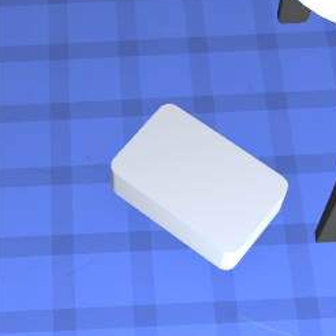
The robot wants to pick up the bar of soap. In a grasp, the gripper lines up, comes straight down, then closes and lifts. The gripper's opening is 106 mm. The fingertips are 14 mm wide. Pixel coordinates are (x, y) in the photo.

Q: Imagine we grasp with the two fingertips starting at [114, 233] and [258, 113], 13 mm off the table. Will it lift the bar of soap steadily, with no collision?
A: Yes.
